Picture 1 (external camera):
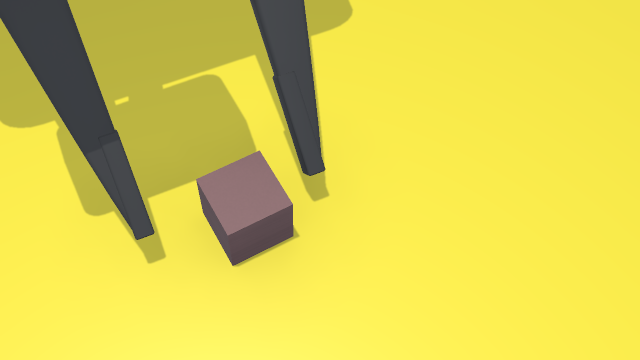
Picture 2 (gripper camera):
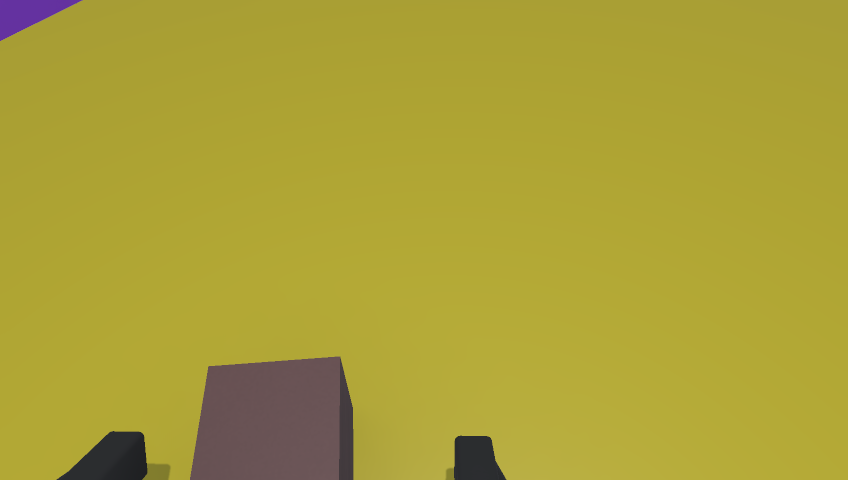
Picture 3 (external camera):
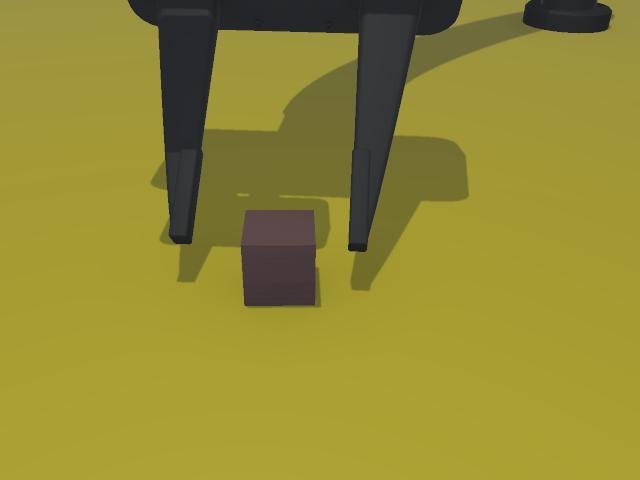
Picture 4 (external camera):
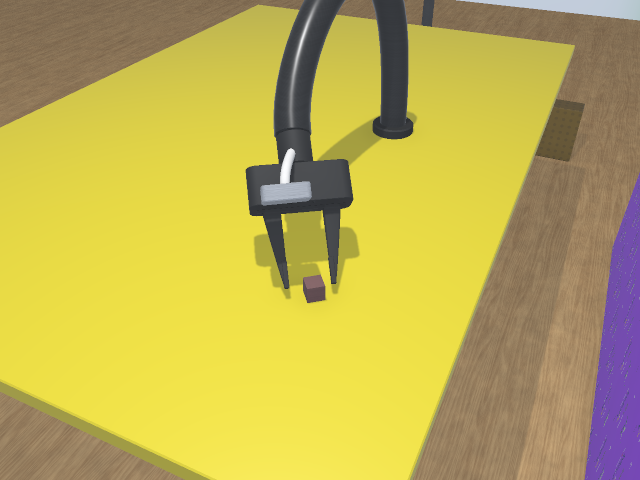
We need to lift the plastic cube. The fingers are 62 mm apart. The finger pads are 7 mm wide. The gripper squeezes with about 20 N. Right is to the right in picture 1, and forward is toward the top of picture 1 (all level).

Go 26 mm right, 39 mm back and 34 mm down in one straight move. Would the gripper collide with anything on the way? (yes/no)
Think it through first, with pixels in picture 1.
Path of the gripper's tip: (231, 202) to (297, 330)
Height above the table: 18 mm to -16 mm
After 25 mm, a finger hits the table at (167, 290).
Answer: yes
